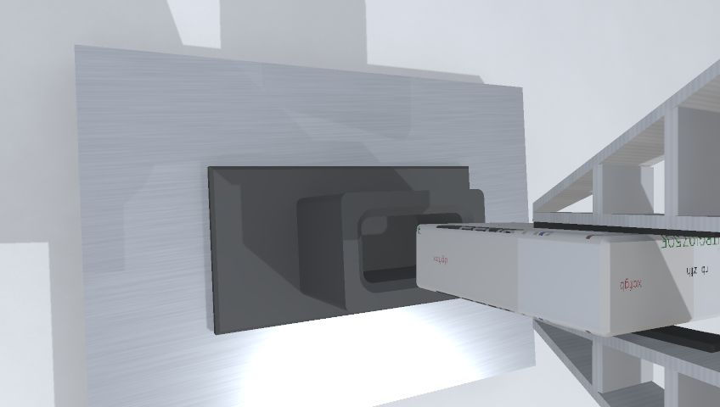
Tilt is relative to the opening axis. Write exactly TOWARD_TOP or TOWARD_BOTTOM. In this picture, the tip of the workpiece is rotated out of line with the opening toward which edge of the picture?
TOWARD_TOP
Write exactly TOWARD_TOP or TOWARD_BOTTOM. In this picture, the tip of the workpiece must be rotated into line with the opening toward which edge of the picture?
TOWARD_BOTTOM
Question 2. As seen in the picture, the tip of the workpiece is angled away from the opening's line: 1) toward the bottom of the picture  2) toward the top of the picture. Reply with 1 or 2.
2
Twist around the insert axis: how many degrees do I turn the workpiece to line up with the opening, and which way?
2°, counterclockwise
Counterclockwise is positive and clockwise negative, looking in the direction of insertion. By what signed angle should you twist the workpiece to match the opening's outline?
+2°
